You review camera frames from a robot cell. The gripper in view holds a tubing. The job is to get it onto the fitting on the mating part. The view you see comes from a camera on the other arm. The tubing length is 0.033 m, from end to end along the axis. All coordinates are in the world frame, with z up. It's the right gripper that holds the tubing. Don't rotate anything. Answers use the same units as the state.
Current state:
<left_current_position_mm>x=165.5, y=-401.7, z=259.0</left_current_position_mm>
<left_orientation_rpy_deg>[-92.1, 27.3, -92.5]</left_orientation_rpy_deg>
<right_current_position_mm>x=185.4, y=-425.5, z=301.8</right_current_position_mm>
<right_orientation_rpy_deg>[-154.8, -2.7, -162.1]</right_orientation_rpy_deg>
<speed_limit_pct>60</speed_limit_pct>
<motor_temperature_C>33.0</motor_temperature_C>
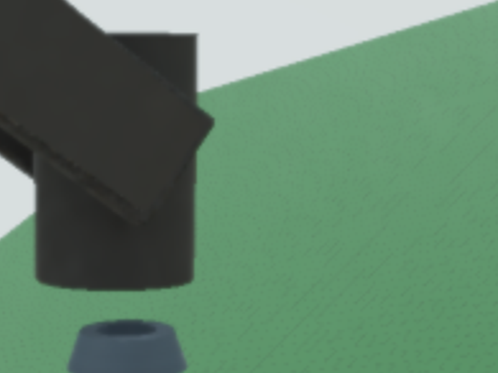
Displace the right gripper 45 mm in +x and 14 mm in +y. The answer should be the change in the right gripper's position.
x=45.0, y=14.0, z=0.0
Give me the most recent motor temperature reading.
33.0 C
